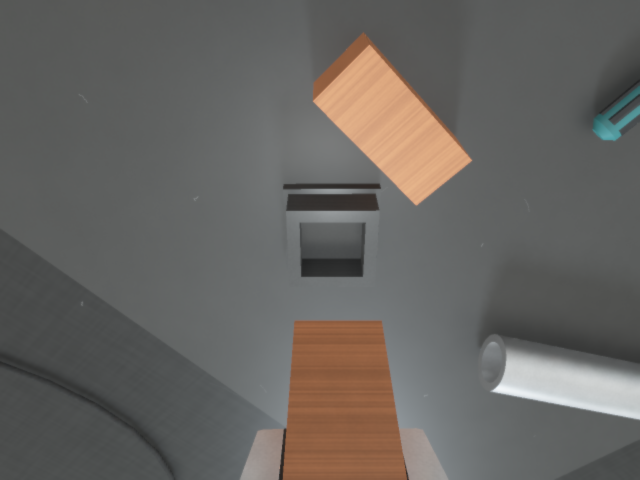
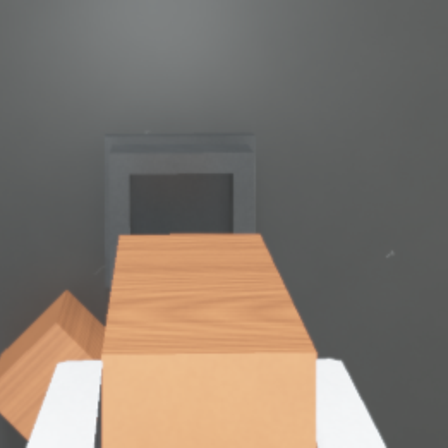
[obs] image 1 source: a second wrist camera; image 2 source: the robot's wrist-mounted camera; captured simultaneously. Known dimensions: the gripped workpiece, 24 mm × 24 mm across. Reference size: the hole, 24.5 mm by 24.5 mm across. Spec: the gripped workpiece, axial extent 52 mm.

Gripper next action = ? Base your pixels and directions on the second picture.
It's lined up and straight, so slide it straight in.
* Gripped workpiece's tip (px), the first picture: (337, 353)
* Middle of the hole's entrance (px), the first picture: (332, 250)
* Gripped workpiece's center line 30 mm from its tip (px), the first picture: (340, 442)
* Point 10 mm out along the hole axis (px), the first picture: (333, 265)
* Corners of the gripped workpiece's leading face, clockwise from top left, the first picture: (294, 320), (381, 320), (377, 383), (296, 383)
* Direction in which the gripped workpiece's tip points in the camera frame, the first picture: [0.00, -0.51, 0.86]
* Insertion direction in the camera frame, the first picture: [0.00, -0.51, 0.86]
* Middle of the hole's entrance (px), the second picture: (181, 225)
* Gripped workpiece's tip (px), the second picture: (190, 304)
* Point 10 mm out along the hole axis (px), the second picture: (183, 236)
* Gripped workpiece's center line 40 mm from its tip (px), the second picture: (203, 411)
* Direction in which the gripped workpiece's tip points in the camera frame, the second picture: [-0.01, -0.03, 1.00]
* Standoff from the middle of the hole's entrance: 55.8 mm
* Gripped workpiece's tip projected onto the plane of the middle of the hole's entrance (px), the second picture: (181, 225)
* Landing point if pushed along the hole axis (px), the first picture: (332, 250)
